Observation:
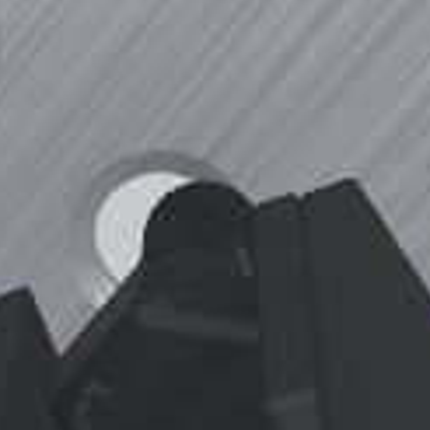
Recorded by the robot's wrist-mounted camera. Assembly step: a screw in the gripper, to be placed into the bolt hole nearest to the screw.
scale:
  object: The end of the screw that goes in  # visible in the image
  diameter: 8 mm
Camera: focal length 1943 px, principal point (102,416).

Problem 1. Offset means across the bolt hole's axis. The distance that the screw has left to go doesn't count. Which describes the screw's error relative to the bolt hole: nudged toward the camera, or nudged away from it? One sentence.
It's nudged toward the camera.

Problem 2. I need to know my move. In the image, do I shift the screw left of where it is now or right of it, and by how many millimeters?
Left of it, 2.9 mm

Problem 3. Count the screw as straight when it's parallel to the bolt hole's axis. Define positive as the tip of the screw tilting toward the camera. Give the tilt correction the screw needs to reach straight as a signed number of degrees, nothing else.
-2

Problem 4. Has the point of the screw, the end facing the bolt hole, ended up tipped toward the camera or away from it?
Toward the camera
